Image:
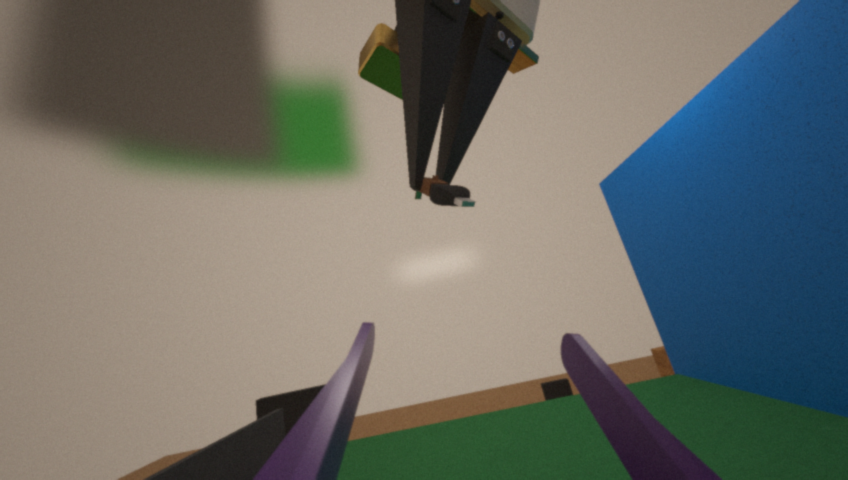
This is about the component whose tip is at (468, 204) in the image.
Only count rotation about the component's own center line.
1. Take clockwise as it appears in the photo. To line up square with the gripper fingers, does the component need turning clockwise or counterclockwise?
Clockwise
